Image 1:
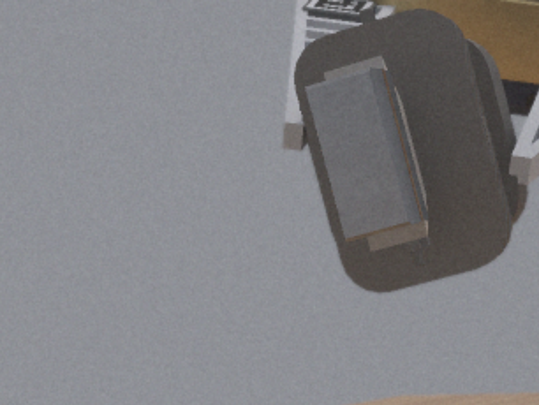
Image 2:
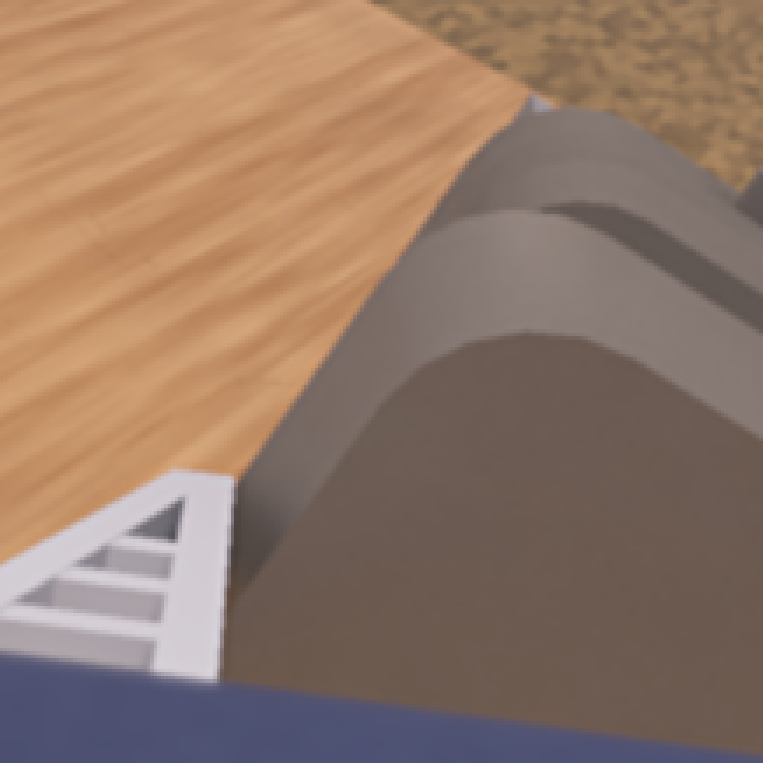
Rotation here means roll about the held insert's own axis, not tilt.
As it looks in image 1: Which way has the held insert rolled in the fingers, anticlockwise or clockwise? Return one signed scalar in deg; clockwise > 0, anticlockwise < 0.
-24
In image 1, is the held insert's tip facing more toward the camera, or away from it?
toward
